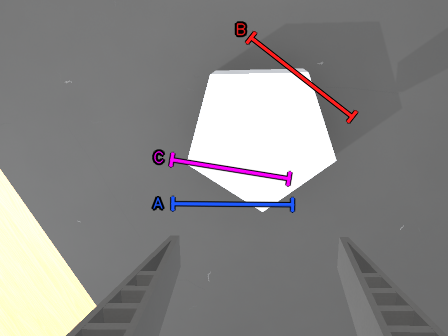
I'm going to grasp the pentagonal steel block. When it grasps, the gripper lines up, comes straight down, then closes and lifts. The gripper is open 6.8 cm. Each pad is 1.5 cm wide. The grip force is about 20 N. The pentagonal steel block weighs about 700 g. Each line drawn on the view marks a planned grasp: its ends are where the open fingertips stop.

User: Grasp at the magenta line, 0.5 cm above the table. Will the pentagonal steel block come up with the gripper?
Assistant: No
